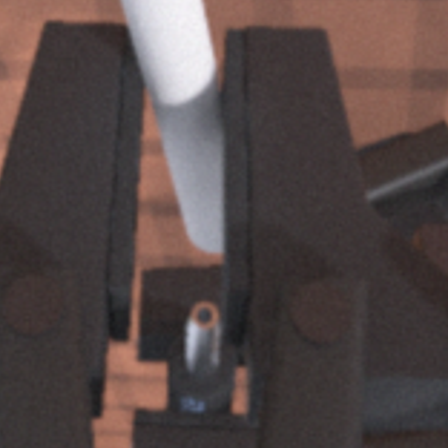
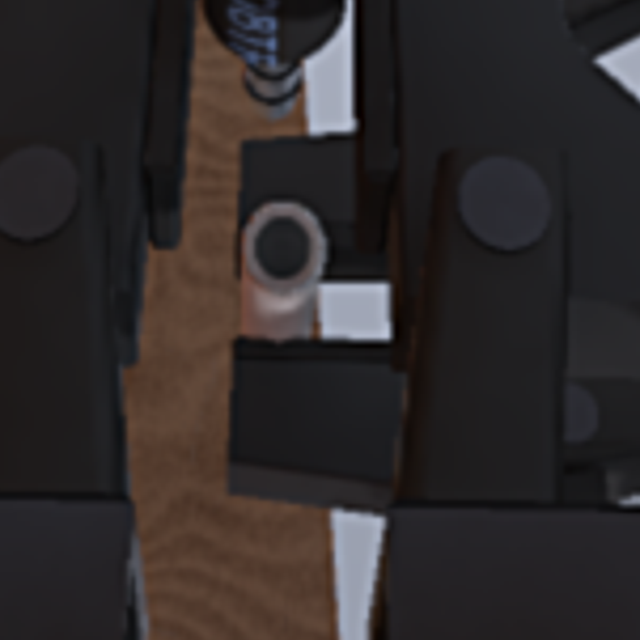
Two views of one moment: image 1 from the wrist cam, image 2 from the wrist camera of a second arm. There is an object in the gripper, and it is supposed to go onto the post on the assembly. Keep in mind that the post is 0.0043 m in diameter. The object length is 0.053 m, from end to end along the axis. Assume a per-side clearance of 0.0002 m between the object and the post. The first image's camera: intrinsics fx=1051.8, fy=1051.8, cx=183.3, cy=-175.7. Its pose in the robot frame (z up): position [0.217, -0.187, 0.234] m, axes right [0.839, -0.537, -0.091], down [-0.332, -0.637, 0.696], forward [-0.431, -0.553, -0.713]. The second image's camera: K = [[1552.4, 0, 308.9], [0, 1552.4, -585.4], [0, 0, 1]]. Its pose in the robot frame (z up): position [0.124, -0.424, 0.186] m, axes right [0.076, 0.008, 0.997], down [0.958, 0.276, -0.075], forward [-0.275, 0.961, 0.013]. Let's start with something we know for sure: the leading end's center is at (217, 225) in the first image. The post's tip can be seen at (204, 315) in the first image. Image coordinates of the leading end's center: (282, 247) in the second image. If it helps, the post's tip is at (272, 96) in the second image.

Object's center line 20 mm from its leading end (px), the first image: (191, 120)
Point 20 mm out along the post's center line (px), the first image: (209, 235)
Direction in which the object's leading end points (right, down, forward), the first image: [0.15, 0.76, 0.63]
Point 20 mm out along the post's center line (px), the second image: (268, 214)
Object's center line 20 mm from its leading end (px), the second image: (278, 296)
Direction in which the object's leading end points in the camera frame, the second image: [0.03, -0.64, -0.77]
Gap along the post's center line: 24.5 mm
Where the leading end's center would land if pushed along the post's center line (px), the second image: (288, 107)
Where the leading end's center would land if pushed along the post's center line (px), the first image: (210, 325)
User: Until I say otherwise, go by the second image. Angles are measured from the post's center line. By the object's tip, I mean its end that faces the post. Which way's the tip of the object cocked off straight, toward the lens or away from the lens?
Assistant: Toward
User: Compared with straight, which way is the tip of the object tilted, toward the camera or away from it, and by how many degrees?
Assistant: Toward the camera, 10°
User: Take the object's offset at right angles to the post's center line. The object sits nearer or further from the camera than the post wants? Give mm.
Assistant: Nearer, 0.7 mm.
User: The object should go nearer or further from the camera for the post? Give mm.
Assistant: Further, 0.7 mm.
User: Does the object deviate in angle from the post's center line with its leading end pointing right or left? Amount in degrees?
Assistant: 0 degrees
